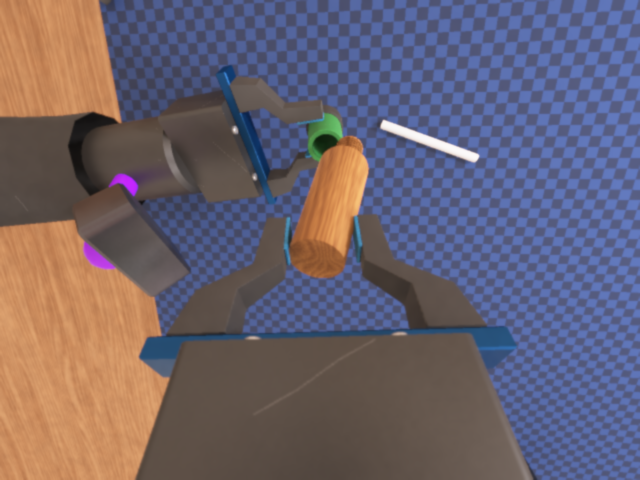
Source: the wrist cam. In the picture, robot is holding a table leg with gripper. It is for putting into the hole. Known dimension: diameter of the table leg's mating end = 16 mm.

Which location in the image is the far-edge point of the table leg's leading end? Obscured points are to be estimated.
(350, 159)

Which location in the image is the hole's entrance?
(325, 147)

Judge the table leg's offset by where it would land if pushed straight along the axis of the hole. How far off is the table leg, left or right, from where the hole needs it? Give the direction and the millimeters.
13.7 mm right

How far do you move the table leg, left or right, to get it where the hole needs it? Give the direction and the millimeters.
13.7 mm left

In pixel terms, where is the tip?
(349, 148)

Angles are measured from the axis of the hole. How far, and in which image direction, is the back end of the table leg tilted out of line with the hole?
13° to the left

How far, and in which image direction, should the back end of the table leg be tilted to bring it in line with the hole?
13° to the right

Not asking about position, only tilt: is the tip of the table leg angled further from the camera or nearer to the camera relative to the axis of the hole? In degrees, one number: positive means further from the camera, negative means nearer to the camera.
2

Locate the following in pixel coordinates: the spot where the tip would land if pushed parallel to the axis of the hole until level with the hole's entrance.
(348, 140)

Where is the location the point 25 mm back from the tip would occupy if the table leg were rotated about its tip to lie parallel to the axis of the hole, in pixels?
(353, 172)

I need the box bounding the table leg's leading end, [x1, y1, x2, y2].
[337, 136, 362, 159]

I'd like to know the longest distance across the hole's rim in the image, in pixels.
28

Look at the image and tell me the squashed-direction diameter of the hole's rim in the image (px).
25

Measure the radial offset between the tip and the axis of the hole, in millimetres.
13.8
